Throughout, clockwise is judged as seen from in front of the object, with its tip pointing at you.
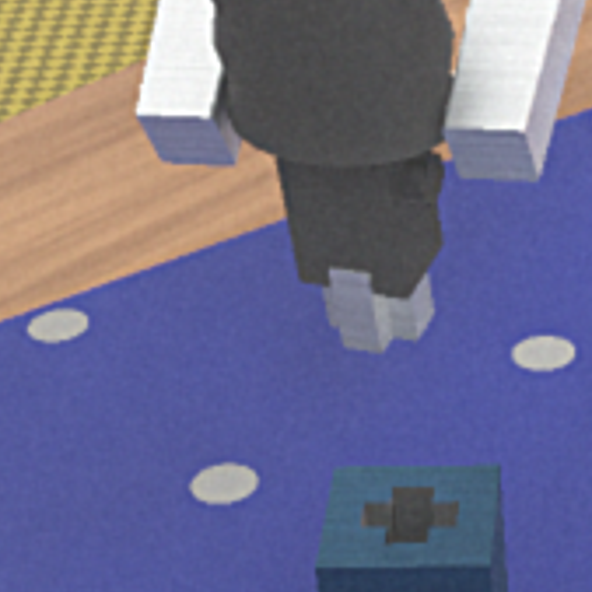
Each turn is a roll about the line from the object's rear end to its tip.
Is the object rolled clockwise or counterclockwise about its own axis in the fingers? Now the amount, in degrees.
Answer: 8 degrees counterclockwise
